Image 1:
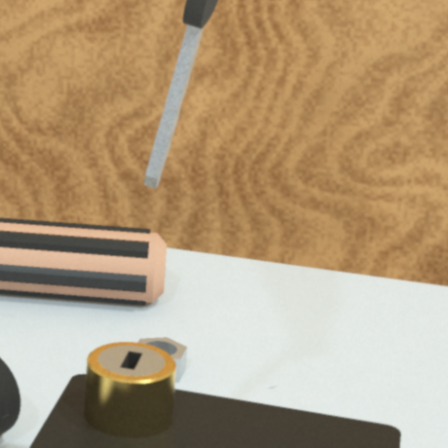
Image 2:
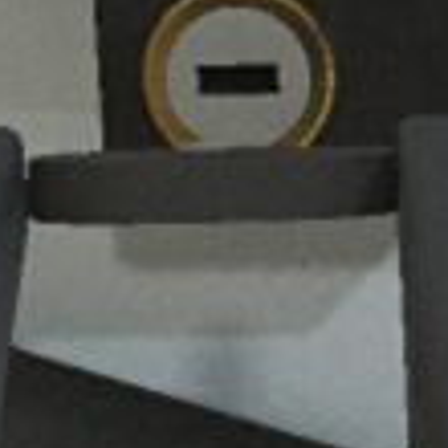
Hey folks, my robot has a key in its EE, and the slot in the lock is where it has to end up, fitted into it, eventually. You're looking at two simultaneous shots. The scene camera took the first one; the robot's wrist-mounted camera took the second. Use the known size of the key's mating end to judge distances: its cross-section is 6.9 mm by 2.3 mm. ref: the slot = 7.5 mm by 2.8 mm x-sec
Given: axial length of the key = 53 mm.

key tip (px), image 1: x=151, y=184
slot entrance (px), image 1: x=131, y=360
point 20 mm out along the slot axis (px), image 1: x=136, y=262
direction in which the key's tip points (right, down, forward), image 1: [-0.21, 0.90, 0.37]
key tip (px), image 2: x=224, y=156
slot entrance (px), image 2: x=238, y=79
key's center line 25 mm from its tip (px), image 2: x=219, y=169
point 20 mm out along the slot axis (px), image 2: x=223, y=132
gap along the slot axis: 36.1 mm
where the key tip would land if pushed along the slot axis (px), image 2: x=250, y=55
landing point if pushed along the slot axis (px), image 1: x=140, y=364
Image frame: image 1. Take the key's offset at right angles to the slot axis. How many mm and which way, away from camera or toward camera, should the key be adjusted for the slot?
1.5 mm away from the camera.
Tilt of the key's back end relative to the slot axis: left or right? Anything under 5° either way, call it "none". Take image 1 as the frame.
right
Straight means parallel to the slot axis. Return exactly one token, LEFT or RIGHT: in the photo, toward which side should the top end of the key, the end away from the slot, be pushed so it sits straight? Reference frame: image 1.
LEFT
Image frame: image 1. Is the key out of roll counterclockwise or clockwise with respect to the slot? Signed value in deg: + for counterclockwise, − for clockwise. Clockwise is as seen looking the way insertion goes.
0
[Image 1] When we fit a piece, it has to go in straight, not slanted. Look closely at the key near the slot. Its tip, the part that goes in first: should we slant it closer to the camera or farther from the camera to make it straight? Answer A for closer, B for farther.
A
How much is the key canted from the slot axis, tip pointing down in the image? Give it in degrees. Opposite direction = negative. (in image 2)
+12
